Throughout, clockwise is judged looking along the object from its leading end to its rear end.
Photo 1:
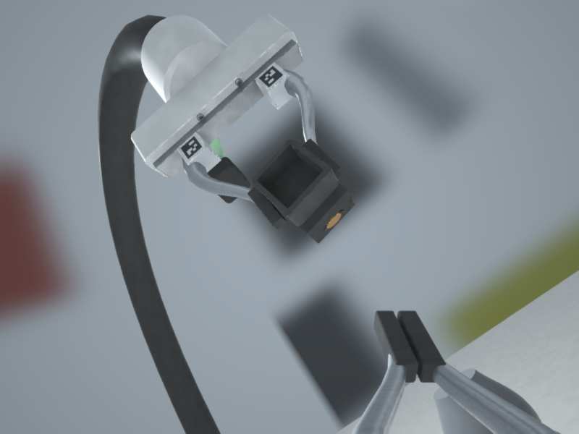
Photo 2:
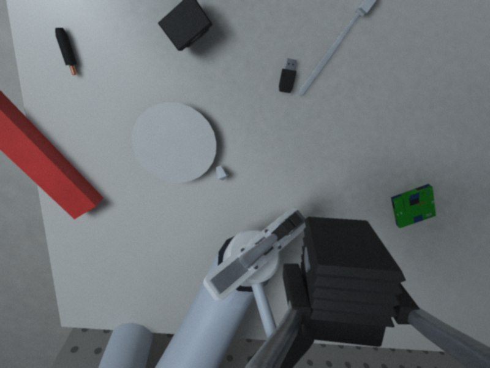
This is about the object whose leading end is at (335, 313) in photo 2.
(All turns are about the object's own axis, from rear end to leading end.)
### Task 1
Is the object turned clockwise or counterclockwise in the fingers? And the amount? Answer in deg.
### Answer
7° counterclockwise
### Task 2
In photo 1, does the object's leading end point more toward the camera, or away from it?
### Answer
toward
